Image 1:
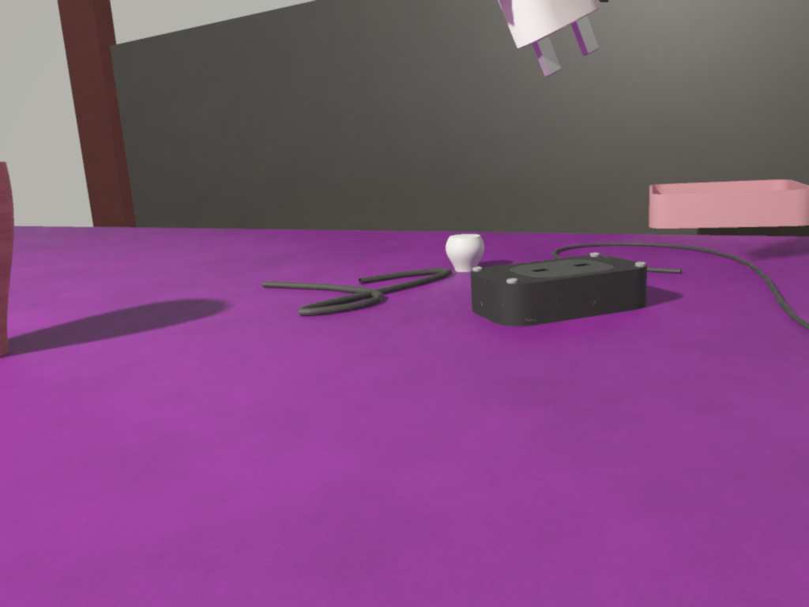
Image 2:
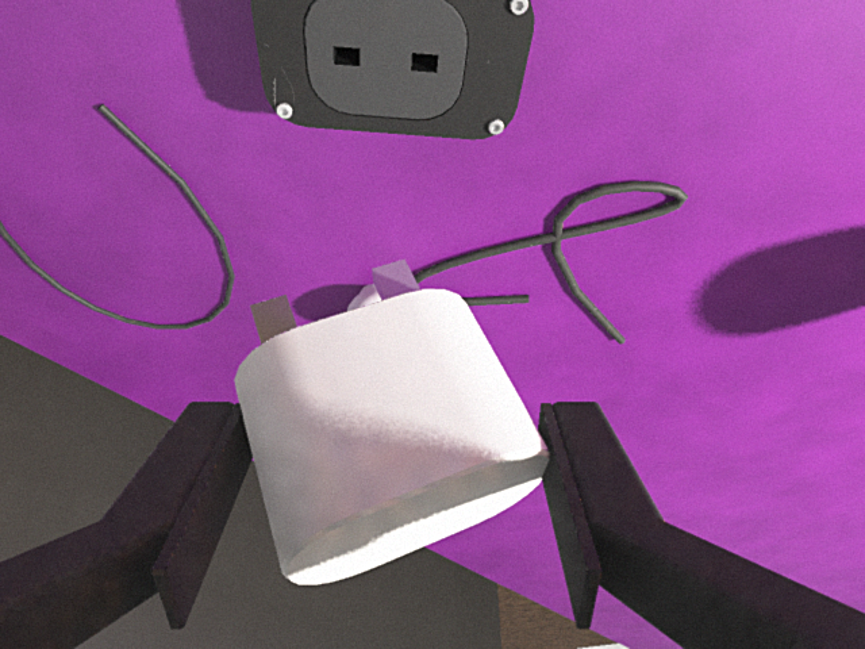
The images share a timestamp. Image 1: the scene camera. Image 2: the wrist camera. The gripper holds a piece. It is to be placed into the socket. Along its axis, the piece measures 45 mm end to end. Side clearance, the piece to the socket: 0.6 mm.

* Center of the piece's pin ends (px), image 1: (572, 62)
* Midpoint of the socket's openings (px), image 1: (561, 267)
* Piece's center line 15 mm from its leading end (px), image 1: (559, 29)
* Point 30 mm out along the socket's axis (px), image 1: (560, 202)
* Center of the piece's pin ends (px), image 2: (330, 286)
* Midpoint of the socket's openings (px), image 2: (385, 59)
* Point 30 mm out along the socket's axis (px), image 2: (379, 117)
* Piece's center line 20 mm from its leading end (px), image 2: (366, 375)
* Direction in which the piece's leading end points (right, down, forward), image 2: [-0.38, -0.75, 0.53]
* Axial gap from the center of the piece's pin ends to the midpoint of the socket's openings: 90 mm
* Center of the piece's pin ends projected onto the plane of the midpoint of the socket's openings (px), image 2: (366, 49)
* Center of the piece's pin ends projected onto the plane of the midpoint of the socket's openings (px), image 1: (574, 267)
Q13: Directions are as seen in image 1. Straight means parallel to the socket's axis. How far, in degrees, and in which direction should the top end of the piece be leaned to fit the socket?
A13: 20° to the right
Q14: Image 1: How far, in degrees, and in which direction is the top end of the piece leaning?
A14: 20° to the left
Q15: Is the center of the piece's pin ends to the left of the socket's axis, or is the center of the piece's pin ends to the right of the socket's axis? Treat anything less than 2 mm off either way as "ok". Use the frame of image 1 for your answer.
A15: Right
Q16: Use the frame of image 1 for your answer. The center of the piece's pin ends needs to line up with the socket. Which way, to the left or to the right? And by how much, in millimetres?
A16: 6 mm left
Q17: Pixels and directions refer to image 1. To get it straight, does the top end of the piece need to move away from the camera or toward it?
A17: Away
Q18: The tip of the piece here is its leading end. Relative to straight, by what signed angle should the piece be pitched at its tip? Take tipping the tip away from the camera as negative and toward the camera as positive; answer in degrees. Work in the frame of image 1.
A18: +11°
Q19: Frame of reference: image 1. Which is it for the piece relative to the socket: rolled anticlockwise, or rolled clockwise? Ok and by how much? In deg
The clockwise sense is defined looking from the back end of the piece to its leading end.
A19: 5 deg anticlockwise
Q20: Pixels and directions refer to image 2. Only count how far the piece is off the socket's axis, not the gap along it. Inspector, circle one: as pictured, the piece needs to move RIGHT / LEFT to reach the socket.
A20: Right
